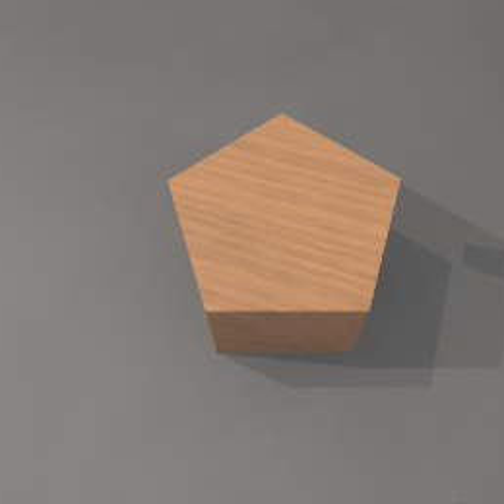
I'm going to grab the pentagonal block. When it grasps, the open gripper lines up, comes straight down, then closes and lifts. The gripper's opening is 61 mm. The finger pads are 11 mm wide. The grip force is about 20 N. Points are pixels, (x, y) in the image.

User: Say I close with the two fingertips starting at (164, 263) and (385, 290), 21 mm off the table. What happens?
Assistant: It's held firmly, and lifts cleanly.
